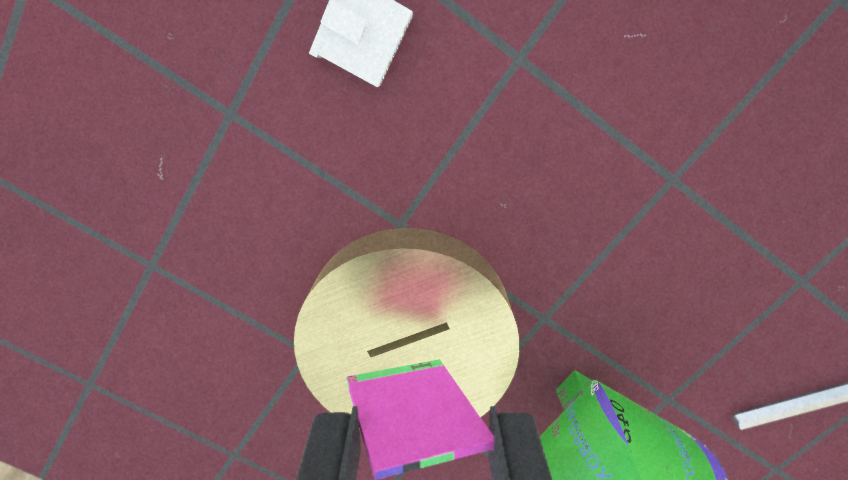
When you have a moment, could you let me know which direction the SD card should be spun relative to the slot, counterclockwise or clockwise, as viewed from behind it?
Counterclockwise
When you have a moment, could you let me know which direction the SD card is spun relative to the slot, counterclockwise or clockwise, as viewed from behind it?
Clockwise
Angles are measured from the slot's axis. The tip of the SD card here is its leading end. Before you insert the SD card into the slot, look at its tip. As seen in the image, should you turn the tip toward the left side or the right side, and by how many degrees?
The right side, 18.3 degrees
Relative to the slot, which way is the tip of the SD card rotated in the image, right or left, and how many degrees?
Left, 18.3 degrees
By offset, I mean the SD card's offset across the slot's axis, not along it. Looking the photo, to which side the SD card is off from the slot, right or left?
Left
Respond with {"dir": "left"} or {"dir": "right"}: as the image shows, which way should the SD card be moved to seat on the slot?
{"dir": "right"}
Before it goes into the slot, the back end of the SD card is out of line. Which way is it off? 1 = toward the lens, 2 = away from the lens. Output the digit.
1
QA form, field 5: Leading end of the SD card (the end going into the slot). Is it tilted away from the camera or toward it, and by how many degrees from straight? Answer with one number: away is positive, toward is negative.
8.1°
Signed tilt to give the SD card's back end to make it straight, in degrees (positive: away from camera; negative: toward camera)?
+8.1°
